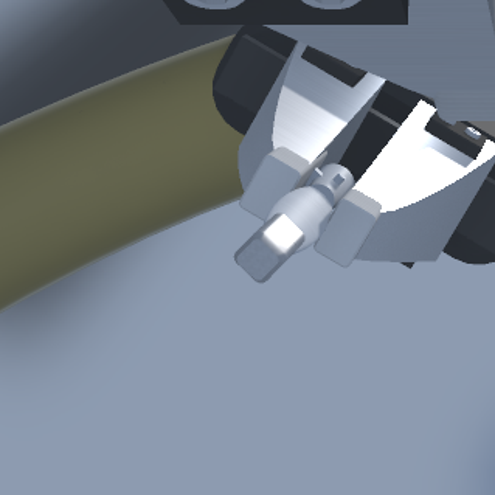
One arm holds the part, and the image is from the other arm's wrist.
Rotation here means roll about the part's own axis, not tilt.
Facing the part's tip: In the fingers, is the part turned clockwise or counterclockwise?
clockwise
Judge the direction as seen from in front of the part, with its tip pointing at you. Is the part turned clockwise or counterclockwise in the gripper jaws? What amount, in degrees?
clockwise, 14°
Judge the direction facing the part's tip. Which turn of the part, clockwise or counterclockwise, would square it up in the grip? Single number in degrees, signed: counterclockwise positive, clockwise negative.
+14
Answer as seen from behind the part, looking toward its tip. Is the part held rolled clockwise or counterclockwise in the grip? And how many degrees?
counterclockwise, 14°
